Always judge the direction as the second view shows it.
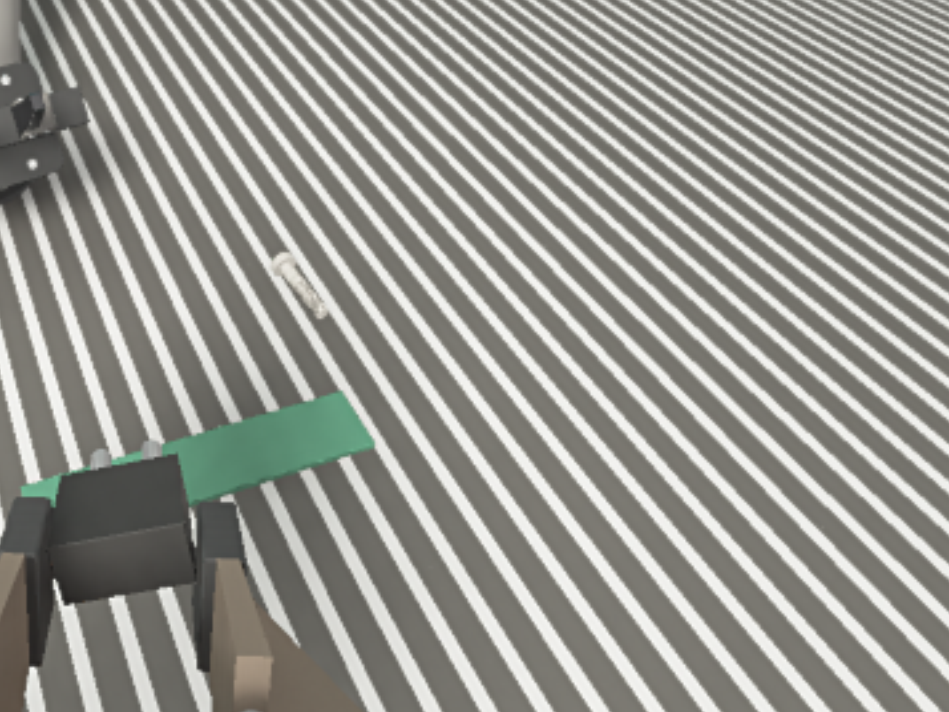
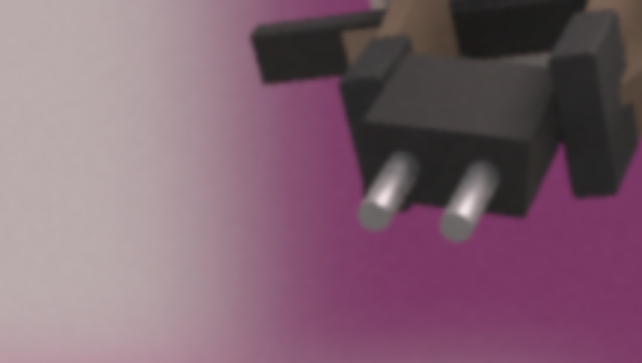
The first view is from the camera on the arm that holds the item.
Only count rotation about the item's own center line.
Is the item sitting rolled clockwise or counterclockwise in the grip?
clockwise
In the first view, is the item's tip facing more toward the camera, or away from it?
away
